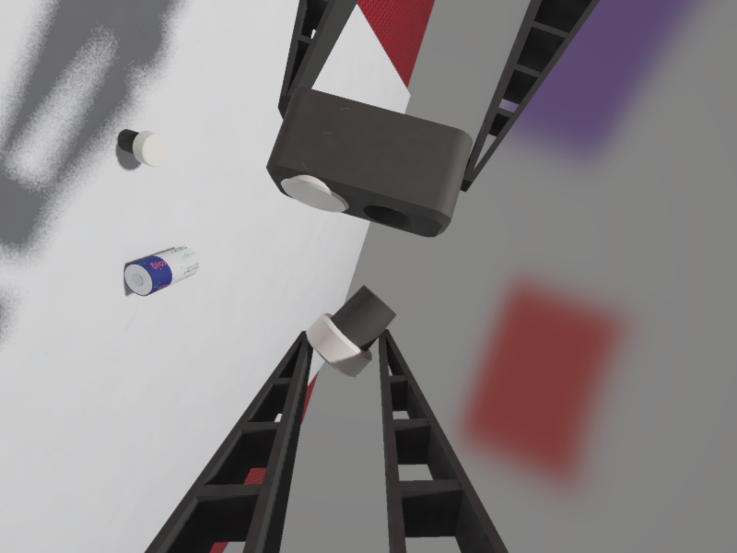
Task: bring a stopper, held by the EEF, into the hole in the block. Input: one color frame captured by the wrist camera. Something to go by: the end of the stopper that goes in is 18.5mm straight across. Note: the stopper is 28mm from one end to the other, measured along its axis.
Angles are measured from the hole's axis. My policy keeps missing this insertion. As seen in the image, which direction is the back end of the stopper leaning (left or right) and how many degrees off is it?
Left, 26 degrees
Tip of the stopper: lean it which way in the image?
Left
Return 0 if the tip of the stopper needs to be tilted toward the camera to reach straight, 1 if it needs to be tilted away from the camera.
1
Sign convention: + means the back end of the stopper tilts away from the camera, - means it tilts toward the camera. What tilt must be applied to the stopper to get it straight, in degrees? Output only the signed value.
-8
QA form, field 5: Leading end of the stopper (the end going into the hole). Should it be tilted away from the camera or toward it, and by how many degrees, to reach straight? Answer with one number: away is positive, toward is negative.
8°
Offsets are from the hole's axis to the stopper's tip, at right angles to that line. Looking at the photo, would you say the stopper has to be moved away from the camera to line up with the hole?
No
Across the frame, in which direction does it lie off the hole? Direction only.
right
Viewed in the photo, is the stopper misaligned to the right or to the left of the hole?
Right
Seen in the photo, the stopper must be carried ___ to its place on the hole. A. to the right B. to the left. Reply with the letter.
B
